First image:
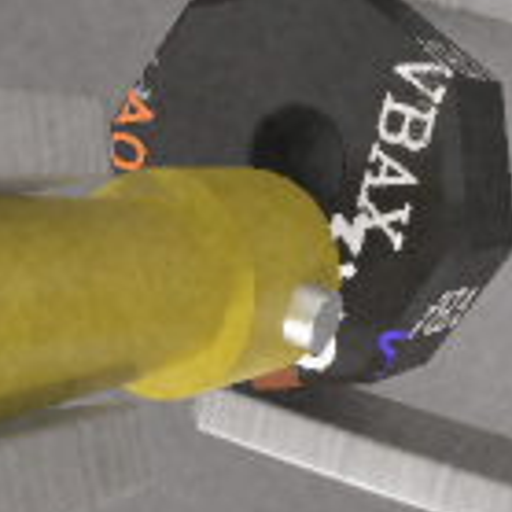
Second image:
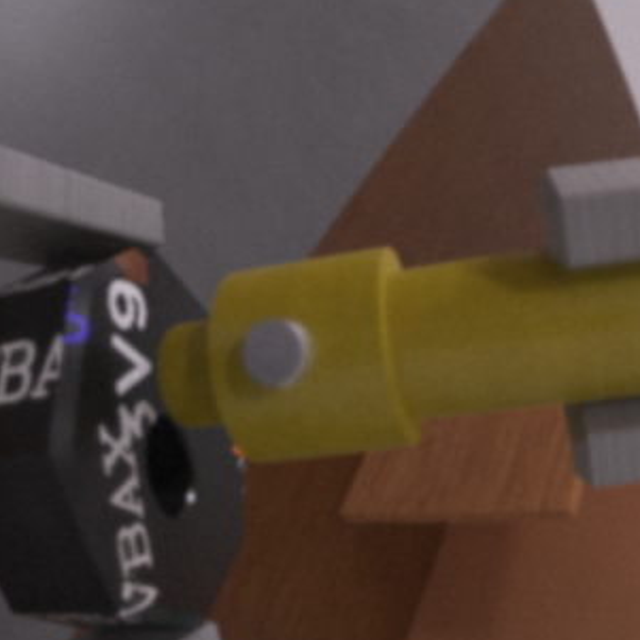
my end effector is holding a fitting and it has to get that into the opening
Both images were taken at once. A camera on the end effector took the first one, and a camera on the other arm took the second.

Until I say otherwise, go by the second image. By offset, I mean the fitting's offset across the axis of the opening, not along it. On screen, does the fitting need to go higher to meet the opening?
No
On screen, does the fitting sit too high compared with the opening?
Yes
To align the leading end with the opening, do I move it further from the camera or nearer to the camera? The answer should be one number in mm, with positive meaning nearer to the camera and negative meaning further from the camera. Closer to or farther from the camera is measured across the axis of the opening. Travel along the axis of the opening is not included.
-5
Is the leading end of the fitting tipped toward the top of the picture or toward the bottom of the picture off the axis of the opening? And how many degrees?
Up, 1°
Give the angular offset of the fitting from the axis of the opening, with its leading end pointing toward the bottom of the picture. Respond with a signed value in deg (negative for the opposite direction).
-1
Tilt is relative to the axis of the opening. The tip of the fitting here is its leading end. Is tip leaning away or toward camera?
away
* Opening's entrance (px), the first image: x=294, y=161
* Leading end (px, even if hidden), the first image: x=287, y=265
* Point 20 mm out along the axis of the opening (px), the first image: x=189, y=161
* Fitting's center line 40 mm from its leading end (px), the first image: x=40, y=300
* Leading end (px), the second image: x=182, y=376
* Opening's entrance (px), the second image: x=171, y=466
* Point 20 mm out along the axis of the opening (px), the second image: x=335, y=446
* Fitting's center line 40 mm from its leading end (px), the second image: x=560, y=324
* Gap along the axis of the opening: 5 mm
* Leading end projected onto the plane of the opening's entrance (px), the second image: x=140, y=383
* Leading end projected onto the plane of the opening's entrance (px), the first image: x=311, y=261
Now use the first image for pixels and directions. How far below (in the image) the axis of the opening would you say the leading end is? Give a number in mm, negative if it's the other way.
11
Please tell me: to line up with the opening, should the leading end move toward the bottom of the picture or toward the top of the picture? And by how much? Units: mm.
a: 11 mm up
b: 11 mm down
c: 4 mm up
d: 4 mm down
a
